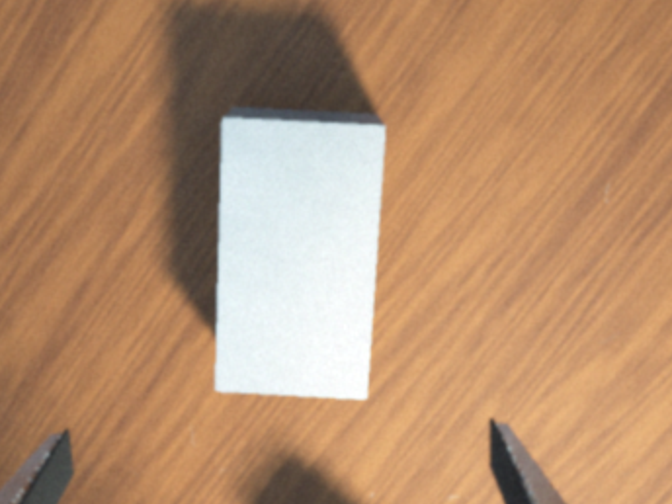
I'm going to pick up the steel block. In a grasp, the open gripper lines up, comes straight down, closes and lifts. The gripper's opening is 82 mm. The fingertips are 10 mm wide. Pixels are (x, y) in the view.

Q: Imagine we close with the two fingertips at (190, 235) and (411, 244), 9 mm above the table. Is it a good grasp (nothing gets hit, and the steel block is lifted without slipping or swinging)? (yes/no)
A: yes
